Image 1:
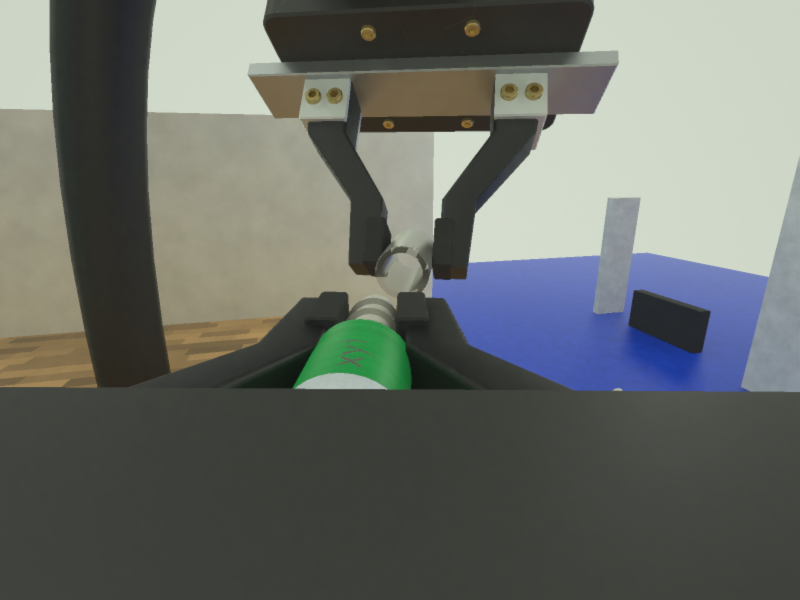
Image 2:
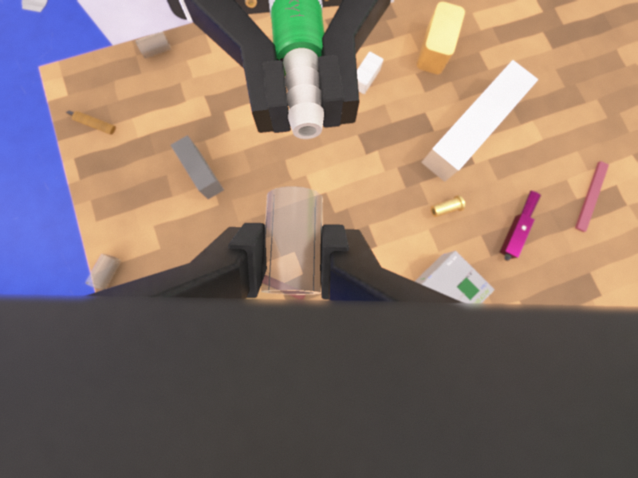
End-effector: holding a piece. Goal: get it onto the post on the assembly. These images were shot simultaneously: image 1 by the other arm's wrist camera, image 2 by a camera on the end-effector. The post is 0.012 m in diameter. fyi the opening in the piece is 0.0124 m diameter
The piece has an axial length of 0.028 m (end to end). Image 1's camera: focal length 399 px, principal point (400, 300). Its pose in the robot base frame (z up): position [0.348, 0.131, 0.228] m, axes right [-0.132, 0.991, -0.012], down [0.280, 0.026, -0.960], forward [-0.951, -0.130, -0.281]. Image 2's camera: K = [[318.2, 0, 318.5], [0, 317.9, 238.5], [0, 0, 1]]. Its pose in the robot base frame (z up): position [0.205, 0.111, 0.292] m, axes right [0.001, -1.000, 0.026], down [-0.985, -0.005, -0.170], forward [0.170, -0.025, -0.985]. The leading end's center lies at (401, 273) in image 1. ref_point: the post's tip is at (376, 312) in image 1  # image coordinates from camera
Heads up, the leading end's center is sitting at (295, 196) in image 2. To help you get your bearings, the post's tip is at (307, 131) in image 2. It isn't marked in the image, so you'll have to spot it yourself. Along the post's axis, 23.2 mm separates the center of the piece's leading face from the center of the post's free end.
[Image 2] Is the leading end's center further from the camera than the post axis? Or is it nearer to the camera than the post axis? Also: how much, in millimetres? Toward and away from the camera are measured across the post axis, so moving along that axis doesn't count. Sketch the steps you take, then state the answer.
Image 2: leading end at (295, 196), post at (307, 131)
Image 1: leading end at (401, 273), post at (376, 312)
Let g be the gap along the axis, d the offset away from image 2's camera, and s the offset to the right in image 2
s ≈ -5.5 mm
In image 2 it looks 17.8 mm out along the axis: 0.85 g + 0.52 d + 0.02 s = 17.8
In image 1 it looks 13.2 mm out along the axis: 0.37 g - 0.89 d - 0.25 s = 13.2
Solving: g = 23.3 mm, d = -3.6 mm
=> nearer, 3.6 mm
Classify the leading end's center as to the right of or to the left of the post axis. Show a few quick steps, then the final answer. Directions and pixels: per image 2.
Leading end at (295, 196), post at (307, 131)
Gap along the axis ≈ 23.2 mm
Pushed straight on, it lands at (289, 126)
Its miss has a component of 17.4 px to the left
Scale that way ≈ 3.19 px/mm
Offset = 17.4 / 3.19 = 5.5 mm
=> left
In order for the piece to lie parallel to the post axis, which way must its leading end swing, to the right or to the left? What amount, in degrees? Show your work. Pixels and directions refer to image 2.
Leading end at (295, 196)
20 mm back along its center line: (292, 264)
If it were straight, that would be at (300, 264)
The difference has a component of 7.9 px to the left
At about 3.6 px/mm, that's 7.9 / 3.6 = 2.2 mm
Its rear end leans asin(2.2 / 20) = 6° that way, so its leading end points to the right
=> left, 6°
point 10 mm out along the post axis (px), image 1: (379, 299)
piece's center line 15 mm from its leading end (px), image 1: (408, 260)
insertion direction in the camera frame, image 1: [-0.04, 0.33, -0.94]
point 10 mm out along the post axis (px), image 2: (310, 159)
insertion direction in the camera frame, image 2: [-0.09, -0.97, 0.22]
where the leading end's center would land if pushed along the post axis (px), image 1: (398, 298)
